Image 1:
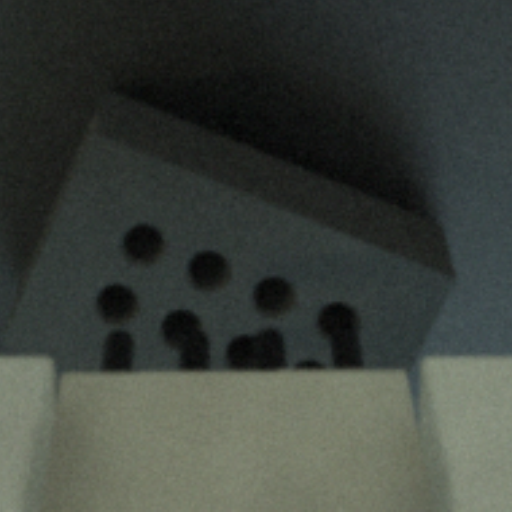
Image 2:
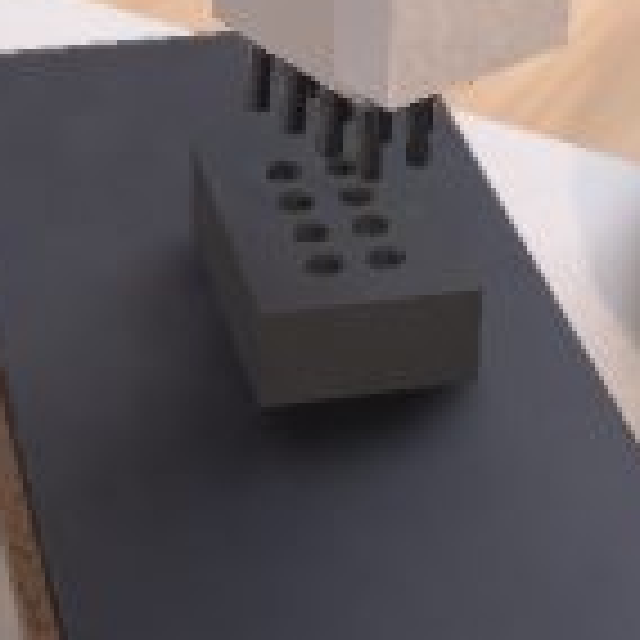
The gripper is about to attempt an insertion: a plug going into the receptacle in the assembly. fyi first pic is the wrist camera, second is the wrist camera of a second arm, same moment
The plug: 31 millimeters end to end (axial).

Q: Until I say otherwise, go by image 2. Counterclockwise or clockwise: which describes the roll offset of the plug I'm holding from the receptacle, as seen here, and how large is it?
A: Counterclockwise, 23.2°.
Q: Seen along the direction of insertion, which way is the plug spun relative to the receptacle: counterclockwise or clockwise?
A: It's spun counterclockwise.
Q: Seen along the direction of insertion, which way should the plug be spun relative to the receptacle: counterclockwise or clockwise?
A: It should be spun clockwise.
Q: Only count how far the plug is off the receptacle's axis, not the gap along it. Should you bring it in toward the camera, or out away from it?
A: In toward the camera
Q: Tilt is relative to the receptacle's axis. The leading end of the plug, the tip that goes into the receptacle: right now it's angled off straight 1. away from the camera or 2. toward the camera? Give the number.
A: 2
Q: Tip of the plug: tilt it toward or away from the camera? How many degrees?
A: Away, 3.4°
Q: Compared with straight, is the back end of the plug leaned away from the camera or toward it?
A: Away from the camera
